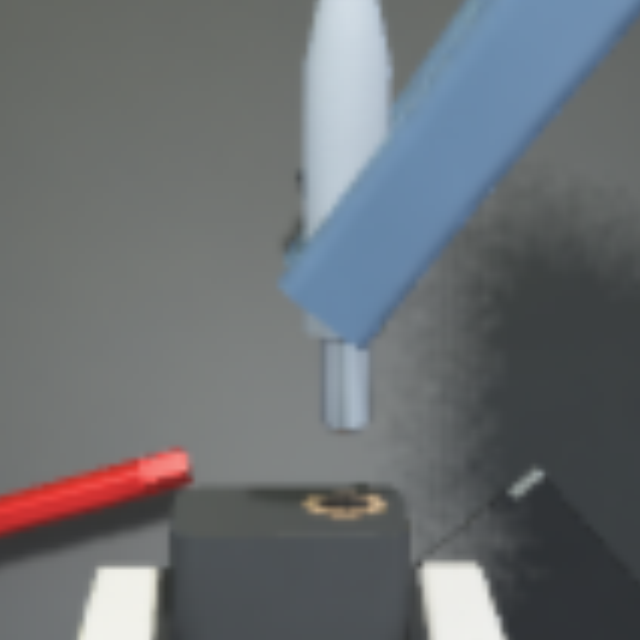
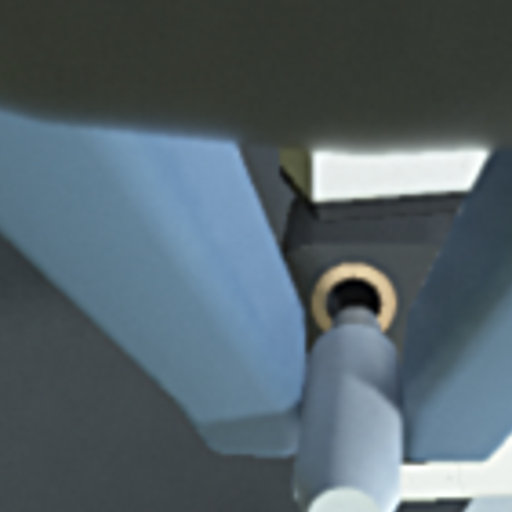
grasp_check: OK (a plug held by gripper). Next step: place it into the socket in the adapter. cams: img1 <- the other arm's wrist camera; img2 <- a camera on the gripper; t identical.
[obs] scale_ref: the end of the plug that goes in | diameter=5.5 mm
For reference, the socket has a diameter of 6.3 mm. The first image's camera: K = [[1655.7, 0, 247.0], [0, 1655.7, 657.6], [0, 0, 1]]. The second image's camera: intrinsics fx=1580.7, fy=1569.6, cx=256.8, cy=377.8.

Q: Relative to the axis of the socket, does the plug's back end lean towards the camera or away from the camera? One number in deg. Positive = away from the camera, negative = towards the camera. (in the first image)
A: 0.4
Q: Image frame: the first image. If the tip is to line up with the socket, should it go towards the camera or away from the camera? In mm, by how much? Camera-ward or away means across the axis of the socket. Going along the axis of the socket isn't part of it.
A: away, 0.3 mm
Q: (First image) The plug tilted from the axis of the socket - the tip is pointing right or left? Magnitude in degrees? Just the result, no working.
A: right, 0.1 deg
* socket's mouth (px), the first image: [344, 504]
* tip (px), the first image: [345, 429]
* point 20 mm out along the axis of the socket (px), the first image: [345, 327]
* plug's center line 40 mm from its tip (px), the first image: [347, 47]
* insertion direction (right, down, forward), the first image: [0.01, 0.93, 0.36]
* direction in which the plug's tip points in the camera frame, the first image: [0.02, 0.93, 0.36]
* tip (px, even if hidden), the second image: [355, 329]
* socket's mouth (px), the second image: [353, 303]
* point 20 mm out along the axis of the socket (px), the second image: [351, 368]
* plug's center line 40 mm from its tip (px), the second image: [346, 494]
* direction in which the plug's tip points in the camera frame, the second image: [0.08, -0.36, 0.93]
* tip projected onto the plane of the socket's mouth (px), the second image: [356, 303]
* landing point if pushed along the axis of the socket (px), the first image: [344, 505]
